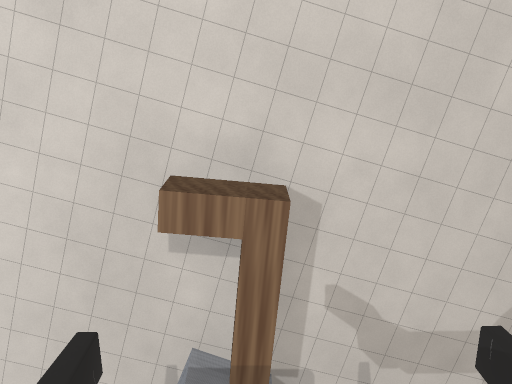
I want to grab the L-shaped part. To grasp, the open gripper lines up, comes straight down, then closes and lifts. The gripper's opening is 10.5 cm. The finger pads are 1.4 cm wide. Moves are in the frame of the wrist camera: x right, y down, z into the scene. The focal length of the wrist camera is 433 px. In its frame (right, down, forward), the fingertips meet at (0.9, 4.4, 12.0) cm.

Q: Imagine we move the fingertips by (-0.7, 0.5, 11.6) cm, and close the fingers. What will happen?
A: It slips out of the fingers as they lift.

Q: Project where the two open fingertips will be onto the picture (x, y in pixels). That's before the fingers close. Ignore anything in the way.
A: (163, 283) and (355, 280)

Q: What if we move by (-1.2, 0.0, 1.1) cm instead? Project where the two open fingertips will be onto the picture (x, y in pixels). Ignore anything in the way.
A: (74, 341) and (421, 335)
